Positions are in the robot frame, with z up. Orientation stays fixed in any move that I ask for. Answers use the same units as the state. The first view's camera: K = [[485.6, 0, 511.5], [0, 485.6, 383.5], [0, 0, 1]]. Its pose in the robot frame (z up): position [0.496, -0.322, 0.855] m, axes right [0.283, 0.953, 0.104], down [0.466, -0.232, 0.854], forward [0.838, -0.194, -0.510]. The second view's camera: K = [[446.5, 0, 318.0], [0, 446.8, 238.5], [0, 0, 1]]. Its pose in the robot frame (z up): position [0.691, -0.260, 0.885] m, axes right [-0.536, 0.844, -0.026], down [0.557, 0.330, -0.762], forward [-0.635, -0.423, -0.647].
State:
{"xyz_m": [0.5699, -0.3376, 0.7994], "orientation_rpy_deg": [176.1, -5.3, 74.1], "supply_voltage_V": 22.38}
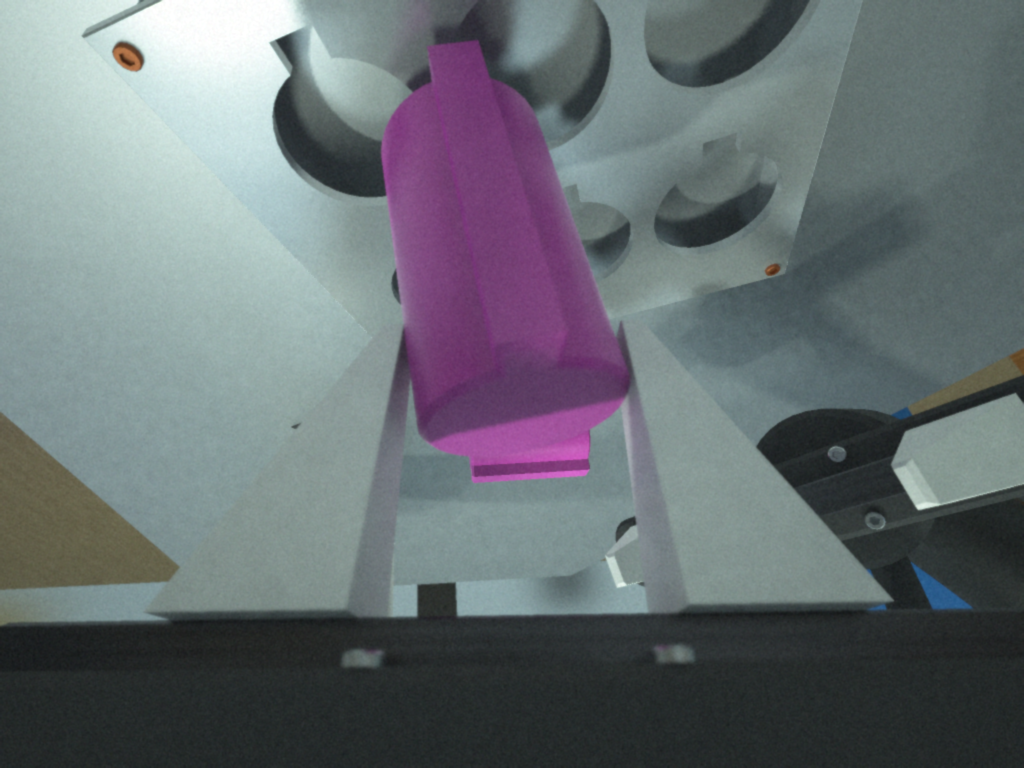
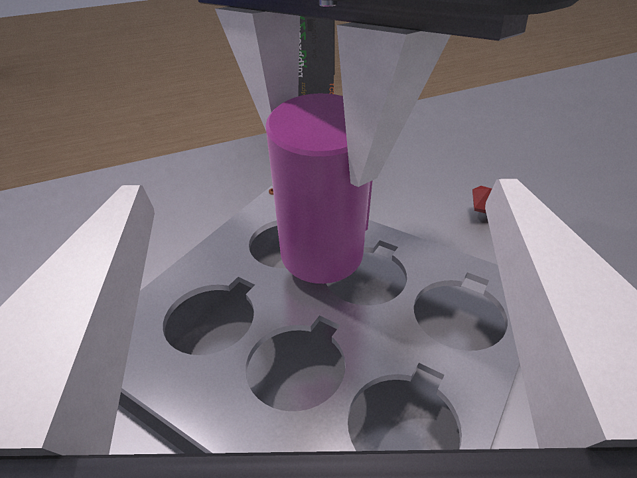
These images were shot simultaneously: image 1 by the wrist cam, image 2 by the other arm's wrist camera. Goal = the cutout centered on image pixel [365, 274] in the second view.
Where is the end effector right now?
[0.5699, -0.3376, 0.7994]
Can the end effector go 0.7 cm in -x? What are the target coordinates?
[0.5629, -0.3376, 0.7994]
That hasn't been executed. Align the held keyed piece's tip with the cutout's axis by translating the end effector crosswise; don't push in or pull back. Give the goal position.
[0.5640, -0.3180, 0.7994]
